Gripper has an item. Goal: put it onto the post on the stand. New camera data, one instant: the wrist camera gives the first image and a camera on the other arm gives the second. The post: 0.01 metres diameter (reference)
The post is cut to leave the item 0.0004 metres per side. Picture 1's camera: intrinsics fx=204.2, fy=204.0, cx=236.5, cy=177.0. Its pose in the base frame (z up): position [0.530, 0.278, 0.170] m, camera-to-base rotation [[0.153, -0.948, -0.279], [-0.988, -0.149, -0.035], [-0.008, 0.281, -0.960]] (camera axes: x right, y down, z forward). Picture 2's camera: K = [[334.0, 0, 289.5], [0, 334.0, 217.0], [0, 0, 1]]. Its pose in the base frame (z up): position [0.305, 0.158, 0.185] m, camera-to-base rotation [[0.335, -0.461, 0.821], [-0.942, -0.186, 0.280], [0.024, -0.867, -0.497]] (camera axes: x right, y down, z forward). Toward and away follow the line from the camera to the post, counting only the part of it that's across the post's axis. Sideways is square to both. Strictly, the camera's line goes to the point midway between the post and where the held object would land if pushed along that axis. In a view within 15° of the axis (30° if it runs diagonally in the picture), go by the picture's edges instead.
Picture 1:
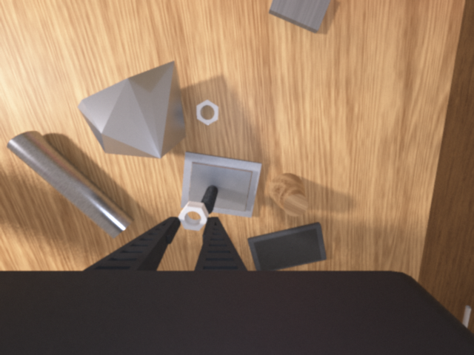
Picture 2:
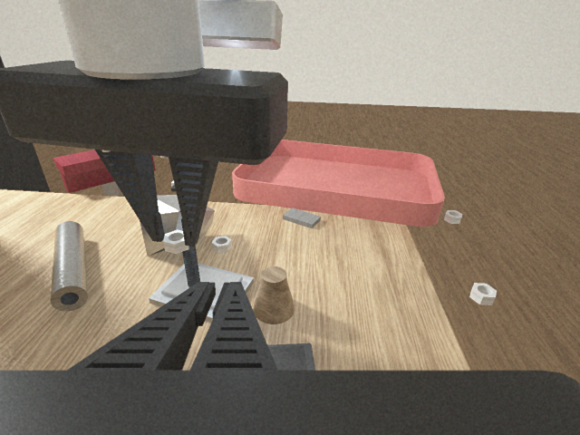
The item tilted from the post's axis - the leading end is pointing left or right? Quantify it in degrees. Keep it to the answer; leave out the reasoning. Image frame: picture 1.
left, 1 deg
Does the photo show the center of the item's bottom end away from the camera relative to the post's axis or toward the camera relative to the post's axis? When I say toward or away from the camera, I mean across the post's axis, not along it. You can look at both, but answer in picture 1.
away
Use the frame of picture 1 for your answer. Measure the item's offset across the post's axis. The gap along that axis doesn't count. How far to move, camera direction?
5.1 mm toward the camera.
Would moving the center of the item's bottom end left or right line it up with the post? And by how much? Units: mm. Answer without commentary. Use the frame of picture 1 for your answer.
right, 5.5 mm
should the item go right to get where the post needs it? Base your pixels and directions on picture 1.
yes
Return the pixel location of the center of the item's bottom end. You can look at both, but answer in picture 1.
(195, 212)
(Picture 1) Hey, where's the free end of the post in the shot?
(205, 208)
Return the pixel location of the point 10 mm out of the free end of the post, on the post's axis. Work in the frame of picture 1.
(203, 215)
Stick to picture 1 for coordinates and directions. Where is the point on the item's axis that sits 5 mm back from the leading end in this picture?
(193, 216)
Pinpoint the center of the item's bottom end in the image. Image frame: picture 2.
(177, 246)
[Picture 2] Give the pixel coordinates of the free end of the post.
(188, 246)
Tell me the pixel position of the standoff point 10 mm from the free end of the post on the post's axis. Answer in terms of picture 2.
(186, 235)
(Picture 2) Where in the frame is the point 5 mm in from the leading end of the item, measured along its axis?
(176, 240)
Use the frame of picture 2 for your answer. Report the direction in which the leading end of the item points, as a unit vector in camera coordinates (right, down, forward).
[-0.03, 0.86, 0.51]
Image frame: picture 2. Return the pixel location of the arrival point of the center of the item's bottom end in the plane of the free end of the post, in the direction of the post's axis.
(177, 247)
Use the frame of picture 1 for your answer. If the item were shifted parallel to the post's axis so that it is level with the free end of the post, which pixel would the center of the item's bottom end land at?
(195, 212)
